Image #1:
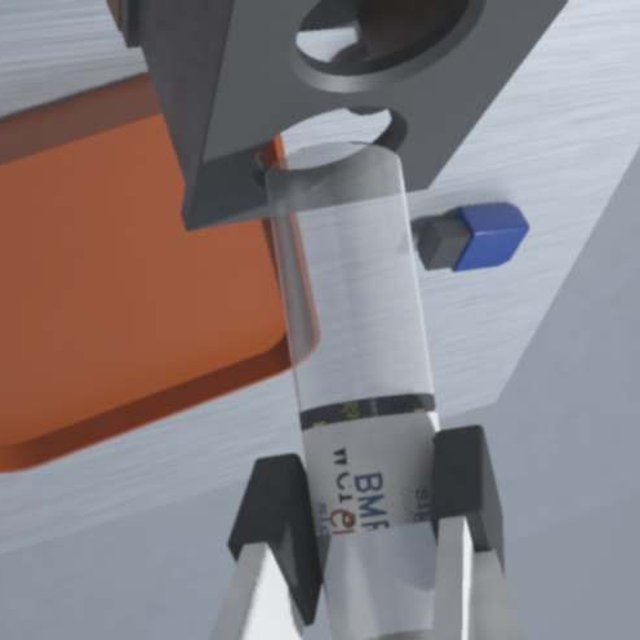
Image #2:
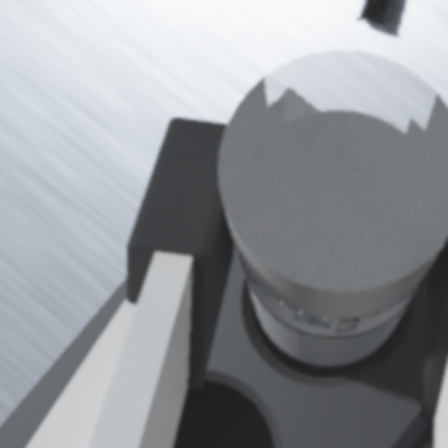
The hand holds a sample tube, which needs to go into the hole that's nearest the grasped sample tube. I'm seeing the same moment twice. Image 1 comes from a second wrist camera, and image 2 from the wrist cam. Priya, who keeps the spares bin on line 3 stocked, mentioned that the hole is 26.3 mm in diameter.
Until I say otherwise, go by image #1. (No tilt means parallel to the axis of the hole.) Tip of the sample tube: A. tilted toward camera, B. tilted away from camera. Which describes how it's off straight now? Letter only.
A
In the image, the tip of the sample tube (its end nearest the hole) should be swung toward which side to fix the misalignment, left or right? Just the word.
left
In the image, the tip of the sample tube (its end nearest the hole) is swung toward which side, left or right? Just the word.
right
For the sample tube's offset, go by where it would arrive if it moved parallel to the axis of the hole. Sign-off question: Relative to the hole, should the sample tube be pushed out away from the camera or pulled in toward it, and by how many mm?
In toward the camera, 1.0 mm
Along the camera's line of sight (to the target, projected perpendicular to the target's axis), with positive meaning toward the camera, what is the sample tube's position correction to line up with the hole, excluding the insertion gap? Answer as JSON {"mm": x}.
{"mm": 1.0}
